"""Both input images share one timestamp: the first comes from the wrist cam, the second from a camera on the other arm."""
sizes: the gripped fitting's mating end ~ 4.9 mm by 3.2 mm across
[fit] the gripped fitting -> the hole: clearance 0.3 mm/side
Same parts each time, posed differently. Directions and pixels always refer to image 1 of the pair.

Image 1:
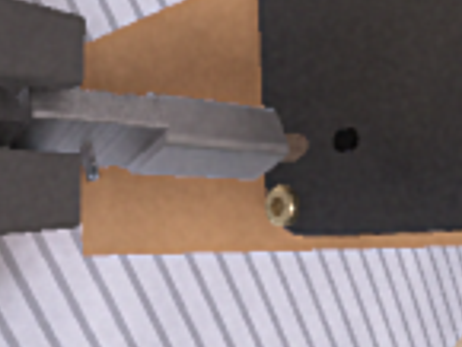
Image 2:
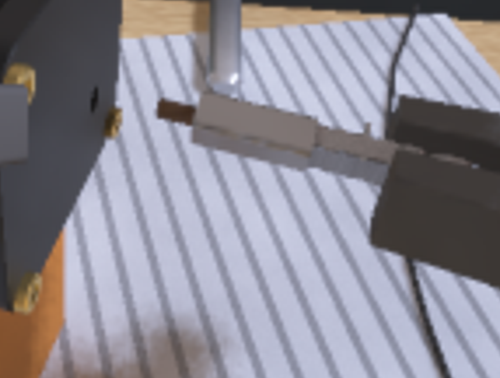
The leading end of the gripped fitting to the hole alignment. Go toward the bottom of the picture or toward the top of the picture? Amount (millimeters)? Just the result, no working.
Up, 2.2 mm
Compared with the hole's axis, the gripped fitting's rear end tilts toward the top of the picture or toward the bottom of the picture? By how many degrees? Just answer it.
0°
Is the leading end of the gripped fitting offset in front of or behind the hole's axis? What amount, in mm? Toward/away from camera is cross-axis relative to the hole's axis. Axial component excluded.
In front, 0.5 mm
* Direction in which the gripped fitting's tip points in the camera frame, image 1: [0.79, 0.00, 0.62]

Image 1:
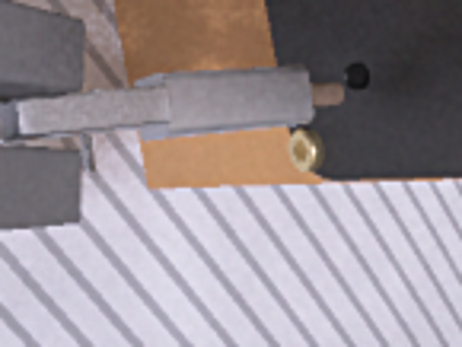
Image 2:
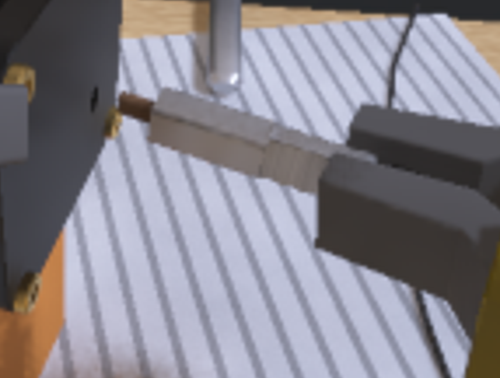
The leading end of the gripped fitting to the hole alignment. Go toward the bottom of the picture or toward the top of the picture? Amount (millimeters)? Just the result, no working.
Up, 2.1 mm
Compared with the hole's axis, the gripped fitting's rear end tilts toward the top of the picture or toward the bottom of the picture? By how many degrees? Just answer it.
Up, 4°
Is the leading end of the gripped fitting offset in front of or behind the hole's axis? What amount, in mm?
Behind, 0.7 mm
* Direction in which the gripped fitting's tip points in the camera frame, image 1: [0.89, -0.15, 0.43]

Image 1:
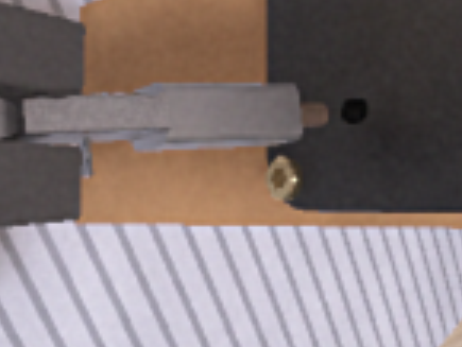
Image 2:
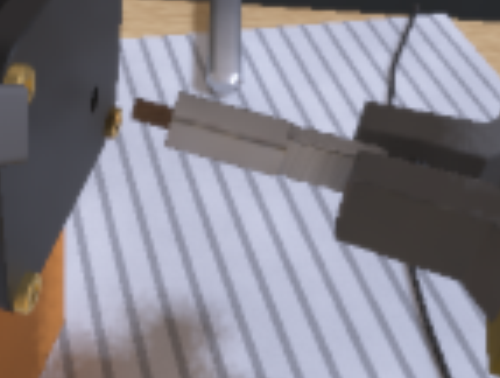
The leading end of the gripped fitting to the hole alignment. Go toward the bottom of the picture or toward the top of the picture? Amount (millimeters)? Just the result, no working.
Up, 1.6 mm
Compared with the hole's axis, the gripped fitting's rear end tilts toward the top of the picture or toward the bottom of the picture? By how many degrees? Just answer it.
Down, 7°
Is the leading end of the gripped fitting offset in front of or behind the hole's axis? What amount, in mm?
Behind, 0.6 mm
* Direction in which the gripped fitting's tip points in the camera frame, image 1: [0.85, -0.09, 0.52]
